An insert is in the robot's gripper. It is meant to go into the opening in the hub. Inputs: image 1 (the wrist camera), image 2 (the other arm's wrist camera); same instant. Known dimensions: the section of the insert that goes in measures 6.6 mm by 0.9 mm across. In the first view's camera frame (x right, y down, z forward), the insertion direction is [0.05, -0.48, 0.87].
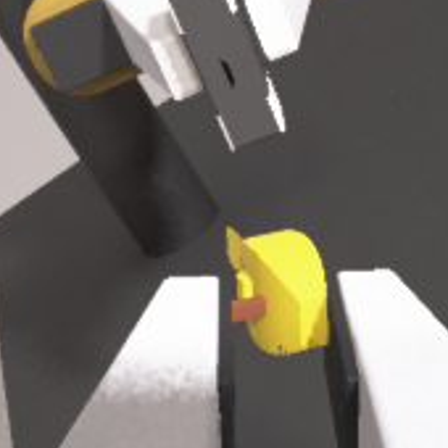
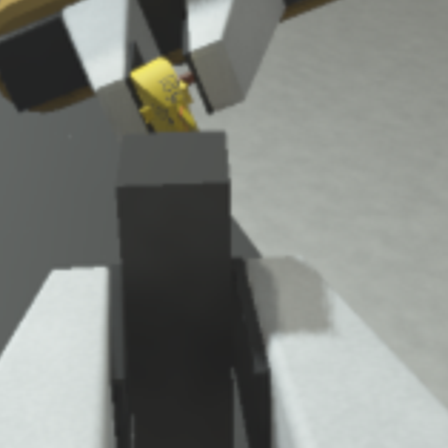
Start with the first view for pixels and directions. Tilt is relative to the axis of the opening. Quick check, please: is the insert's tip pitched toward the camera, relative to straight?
No
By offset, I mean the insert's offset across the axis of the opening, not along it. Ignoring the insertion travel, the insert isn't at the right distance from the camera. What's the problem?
It's too far from the camera.
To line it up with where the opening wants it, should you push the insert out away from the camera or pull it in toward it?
Pull in
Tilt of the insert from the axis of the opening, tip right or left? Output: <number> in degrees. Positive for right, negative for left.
-19
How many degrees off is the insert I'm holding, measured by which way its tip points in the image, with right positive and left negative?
-19°
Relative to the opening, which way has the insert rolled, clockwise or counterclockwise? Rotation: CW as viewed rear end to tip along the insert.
Clockwise
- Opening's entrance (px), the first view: x=228, y=73
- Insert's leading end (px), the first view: x=229, y=241
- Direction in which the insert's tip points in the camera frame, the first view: [-0.27, -0.33, 0.91]
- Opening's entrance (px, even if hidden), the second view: x=181, y=283
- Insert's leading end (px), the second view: x=199, y=133
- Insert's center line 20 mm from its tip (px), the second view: x=164, y=100
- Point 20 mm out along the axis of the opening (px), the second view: x=181, y=216
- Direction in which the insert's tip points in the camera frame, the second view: [0.26, 0.44, -0.86]
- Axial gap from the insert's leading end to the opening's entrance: 65.5 mm
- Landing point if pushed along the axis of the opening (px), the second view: x=204, y=313
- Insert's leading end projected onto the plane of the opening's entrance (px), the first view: x=224, y=98
